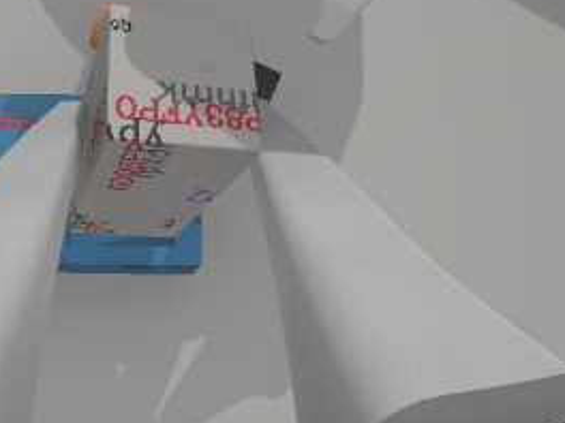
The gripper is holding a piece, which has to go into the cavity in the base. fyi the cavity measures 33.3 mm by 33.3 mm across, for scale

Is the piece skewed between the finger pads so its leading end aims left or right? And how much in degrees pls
14 degrees left
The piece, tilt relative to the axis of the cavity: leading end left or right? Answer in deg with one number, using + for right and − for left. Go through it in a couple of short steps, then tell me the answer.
Leading end at [122, 185]
50 mm back along its center line: [164, 111]
If it were straight, that would be at [123, 124]
The difference has a component of 40.8 px right
At about 4.57 px/mm, that's 40.8 / 4.57 = 8.9 mm
Its upper end leans asin(8.9 / 50) = 10° that way, so its leading end points left
Answer: -10
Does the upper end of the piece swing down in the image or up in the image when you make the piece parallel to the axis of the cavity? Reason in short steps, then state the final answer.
Leading end at [122, 185]
50 mm back along its center line: [164, 111]
If it were straight, that would be at [123, 124]
The difference has a component of 15.5 px up in the image
At about 4.24 px/mm, that's 15.5 / 4.24 = 3.7 mm
Its upper end leans asin(3.7 / 50) = 4° that way, so its leading end points down in the image
Answer: Down
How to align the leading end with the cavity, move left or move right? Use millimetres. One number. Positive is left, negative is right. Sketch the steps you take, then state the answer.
Leading end at [122, 185], cavity at [121, 194]
Gap along the axis ≈ 13.4 mm
Pushed straight in, it lands at [122, 196]
Its miss has a component of 1.2 px right
Scale that way ≈ 3.15 px/mm
Offset = 1.2 / 3.15 = 0.4 mm
Answer: +0.4
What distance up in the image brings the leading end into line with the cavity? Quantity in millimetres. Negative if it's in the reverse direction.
+0.7
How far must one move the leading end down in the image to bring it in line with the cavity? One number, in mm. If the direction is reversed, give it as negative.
-0.7
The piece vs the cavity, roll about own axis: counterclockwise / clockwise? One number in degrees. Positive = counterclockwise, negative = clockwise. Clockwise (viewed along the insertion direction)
0
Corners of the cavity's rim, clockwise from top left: [70, 144], [172, 145], [174, 246], [66, 245]
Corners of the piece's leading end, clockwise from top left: [72, 134], [171, 142], [173, 237], [69, 232]
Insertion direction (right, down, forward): [-0.04, 0.34, 0.94]
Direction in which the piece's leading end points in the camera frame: [-0.22, 0.40, 0.89]
